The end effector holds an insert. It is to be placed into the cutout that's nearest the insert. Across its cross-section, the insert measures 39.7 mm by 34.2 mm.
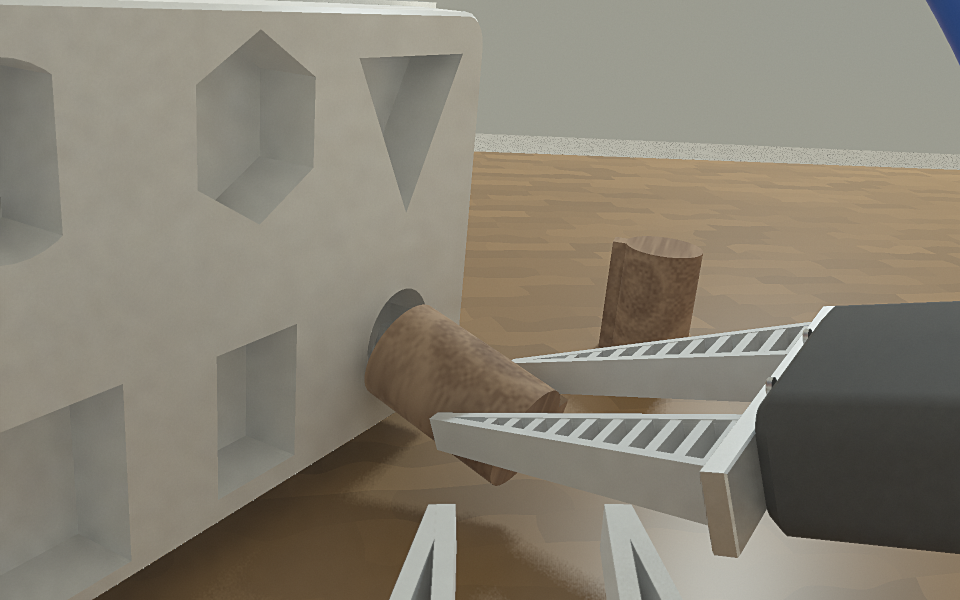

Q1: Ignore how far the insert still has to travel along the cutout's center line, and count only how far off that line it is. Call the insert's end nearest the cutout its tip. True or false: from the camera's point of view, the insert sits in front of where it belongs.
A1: True

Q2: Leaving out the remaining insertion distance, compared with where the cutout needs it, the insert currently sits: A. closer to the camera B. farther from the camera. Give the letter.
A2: A

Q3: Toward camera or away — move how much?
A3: 5 mm away from the camera.

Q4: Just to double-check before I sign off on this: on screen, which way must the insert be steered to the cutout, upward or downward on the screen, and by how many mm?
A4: Upward, 3 mm

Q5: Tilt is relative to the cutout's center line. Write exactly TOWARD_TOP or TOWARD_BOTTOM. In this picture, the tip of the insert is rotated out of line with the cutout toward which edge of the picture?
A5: TOWARD_TOP

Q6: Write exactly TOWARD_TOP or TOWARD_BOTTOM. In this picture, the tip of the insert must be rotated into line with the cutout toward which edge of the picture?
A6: TOWARD_BOTTOM

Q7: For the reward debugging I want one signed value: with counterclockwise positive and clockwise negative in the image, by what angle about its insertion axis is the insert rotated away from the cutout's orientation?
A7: 4°

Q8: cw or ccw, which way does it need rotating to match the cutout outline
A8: cw

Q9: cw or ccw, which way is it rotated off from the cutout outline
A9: ccw
